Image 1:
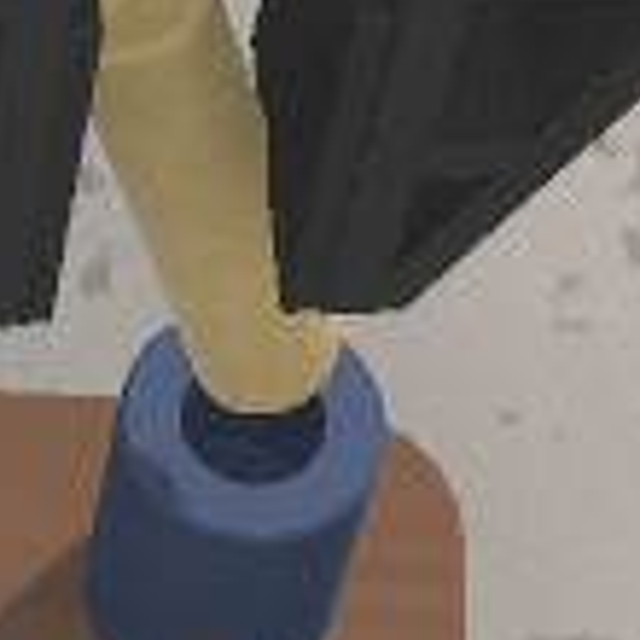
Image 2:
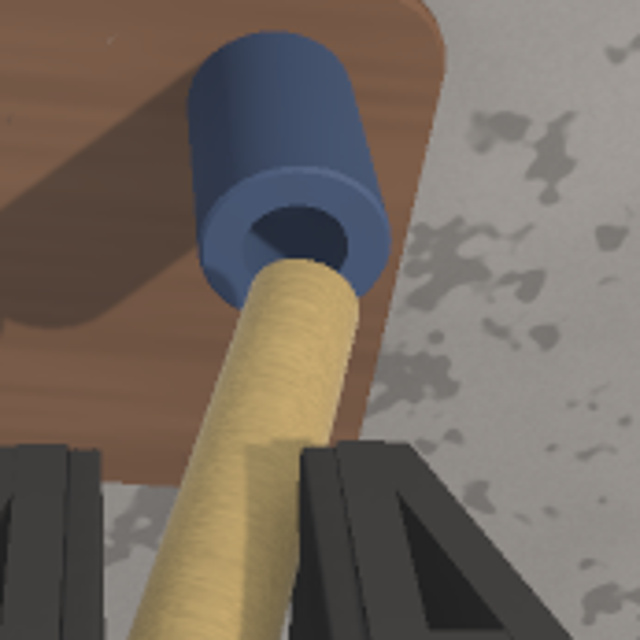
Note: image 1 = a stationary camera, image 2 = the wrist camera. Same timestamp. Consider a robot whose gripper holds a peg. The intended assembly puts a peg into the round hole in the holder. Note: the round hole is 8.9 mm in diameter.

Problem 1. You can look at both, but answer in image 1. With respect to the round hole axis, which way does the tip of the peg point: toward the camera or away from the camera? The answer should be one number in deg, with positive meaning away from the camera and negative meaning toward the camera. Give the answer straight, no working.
+6
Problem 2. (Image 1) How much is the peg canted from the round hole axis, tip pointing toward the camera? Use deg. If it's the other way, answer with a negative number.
-6
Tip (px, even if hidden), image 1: (268, 352)
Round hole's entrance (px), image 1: (253, 418)
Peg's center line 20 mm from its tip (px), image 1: (206, 191)
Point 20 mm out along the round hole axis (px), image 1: (297, 251)
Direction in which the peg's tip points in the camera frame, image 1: [0.27, 0.29, 0.92]
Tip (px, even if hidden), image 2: (305, 298)
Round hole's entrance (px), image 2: (294, 249)
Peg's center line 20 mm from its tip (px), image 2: (249, 485)
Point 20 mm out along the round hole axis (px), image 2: (324, 423)
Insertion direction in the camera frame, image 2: [-0.02, -0.46, 0.89]
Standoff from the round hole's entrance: 7 mm
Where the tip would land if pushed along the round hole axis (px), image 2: (296, 242)
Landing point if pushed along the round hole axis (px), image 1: (253, 409)
